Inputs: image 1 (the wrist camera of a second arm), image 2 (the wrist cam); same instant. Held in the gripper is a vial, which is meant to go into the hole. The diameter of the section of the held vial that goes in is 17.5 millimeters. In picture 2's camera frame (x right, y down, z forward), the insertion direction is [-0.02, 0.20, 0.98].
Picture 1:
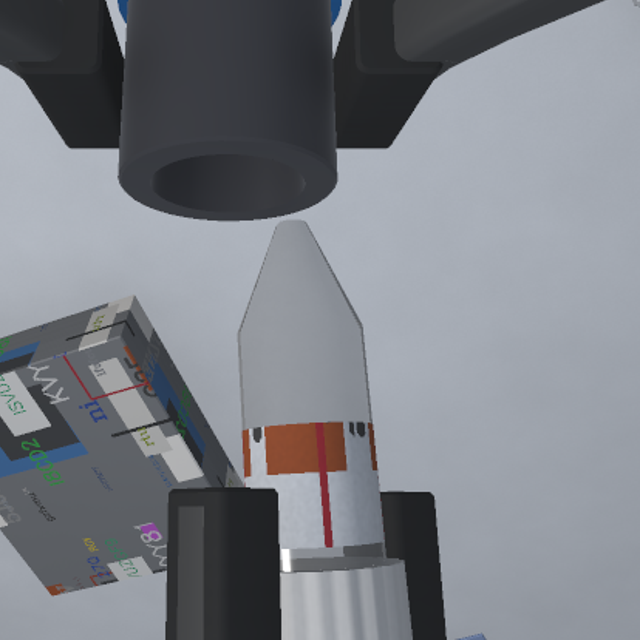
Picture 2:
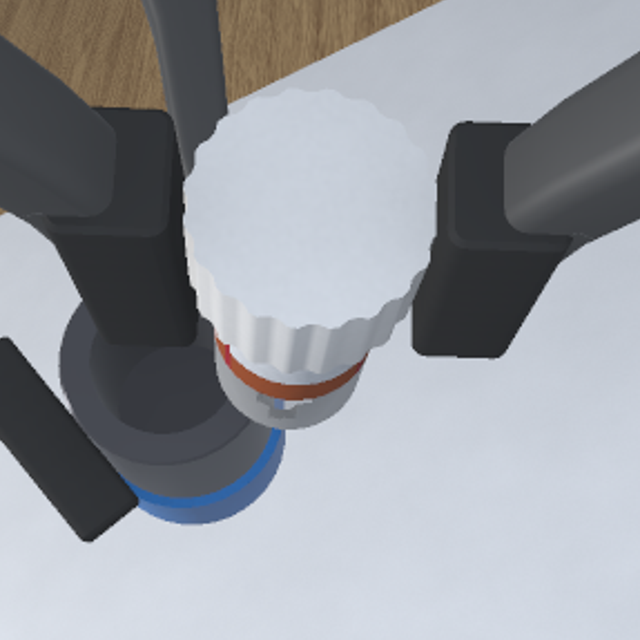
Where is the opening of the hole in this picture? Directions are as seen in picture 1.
(227, 185)

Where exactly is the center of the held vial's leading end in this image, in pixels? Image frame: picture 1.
(291, 224)

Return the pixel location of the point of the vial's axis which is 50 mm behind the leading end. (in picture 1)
(320, 597)

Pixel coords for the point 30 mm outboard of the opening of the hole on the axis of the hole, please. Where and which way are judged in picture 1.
(225, 421)

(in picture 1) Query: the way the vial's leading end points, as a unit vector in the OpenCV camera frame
[-0.05, -0.95, 0.32]

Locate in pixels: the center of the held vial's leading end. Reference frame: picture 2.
(283, 394)

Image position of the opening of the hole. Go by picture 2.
(164, 360)

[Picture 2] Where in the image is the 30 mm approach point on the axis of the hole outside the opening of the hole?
(134, 285)

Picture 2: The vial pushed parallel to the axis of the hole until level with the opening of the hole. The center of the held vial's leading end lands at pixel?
(283, 394)

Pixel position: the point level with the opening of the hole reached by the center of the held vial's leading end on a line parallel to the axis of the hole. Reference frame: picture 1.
(291, 221)

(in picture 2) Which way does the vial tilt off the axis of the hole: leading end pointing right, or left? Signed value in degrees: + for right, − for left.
-3

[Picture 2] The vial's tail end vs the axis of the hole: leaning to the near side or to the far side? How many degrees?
Far side, 1 deg

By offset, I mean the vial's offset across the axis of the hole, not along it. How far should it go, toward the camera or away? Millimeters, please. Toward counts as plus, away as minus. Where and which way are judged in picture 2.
-8.3 mm

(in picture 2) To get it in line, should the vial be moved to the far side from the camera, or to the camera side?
To the far side from the camera, 8.3 mm.

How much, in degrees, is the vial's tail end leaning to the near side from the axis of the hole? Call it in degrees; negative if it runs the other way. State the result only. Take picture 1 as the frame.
-1
